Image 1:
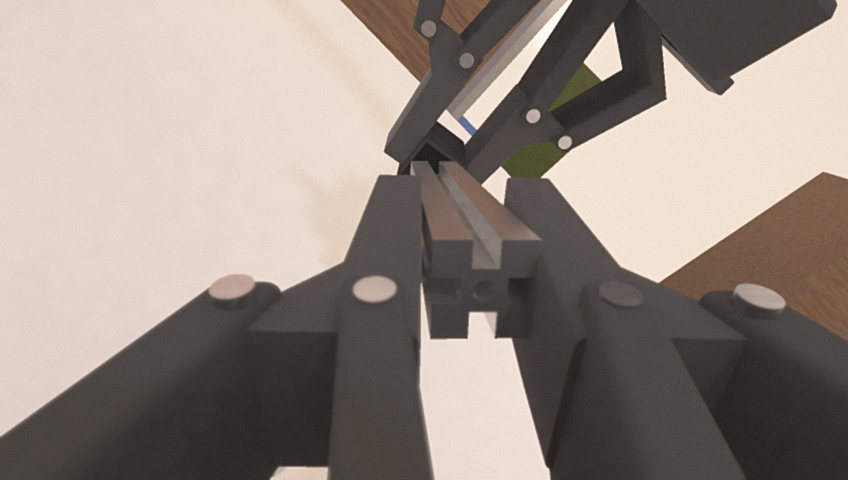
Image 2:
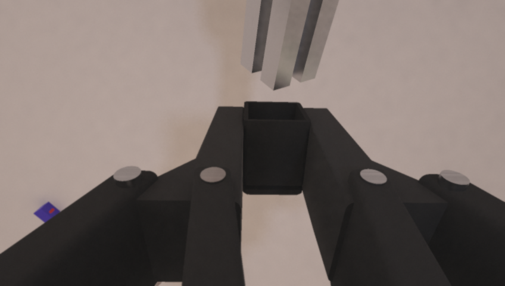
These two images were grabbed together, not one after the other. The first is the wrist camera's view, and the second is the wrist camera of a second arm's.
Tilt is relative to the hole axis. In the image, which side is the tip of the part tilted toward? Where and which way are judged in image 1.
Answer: Left
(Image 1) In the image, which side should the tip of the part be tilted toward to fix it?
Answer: Right
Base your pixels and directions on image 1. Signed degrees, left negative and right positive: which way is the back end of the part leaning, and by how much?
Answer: +5.1°
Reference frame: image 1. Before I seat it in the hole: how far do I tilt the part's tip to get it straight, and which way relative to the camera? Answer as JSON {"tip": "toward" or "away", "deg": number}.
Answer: {"tip": "toward", "deg": 17.8}
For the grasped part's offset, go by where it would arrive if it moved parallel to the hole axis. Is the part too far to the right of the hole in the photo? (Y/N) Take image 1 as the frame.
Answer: Y
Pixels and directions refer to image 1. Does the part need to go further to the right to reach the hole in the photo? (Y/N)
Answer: N
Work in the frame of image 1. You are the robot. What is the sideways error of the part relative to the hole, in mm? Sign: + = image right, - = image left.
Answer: +1.0 mm
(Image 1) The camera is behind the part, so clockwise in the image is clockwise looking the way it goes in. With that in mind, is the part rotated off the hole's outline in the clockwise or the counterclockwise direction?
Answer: It's rotated off in the counterclockwise direction.
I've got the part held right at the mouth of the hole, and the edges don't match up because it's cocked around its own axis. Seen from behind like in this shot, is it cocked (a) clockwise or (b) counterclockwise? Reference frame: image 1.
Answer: b
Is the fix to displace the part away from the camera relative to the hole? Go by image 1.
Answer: Yes
